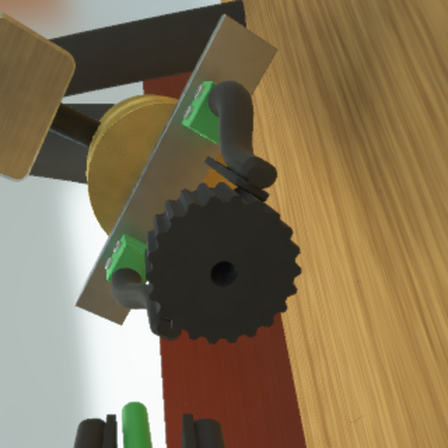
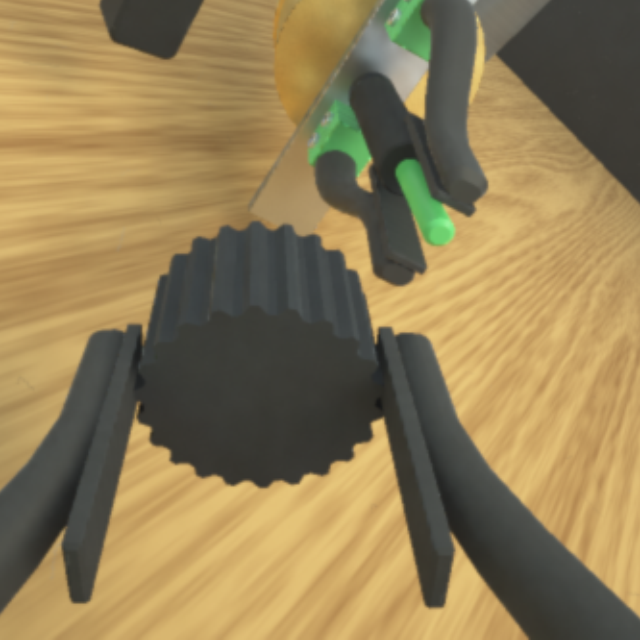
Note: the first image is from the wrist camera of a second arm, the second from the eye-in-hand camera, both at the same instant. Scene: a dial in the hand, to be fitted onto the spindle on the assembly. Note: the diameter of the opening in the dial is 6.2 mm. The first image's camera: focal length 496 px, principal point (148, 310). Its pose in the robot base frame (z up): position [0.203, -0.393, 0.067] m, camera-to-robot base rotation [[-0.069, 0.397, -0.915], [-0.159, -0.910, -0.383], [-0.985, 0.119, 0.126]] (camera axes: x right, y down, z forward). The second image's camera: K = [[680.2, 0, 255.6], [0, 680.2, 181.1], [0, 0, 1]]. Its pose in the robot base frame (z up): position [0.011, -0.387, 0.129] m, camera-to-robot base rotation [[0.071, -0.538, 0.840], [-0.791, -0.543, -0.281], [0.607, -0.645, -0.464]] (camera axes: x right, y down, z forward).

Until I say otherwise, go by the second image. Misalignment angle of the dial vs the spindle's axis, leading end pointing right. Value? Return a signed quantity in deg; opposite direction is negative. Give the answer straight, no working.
1

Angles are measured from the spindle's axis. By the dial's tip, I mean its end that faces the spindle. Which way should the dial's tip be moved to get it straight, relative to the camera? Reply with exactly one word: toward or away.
away

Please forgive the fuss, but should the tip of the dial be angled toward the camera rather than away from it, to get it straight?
No
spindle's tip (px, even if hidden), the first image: (134, 409)
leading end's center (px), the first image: (223, 274)
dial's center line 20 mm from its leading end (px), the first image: (211, 250)
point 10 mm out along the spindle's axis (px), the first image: (131, 384)
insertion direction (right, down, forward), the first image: [0.09, 0.41, -0.91]
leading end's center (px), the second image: (259, 311)
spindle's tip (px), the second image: (440, 235)
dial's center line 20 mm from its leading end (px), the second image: (259, 402)
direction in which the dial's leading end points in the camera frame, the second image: [0.01, -0.48, 0.88]
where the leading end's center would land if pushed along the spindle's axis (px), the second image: (260, 265)
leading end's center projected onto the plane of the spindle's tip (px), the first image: (239, 298)

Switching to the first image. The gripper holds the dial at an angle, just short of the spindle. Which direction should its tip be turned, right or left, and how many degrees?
Right, 3 degrees

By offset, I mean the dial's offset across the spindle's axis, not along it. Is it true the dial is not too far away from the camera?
Yes

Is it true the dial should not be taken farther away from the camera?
No
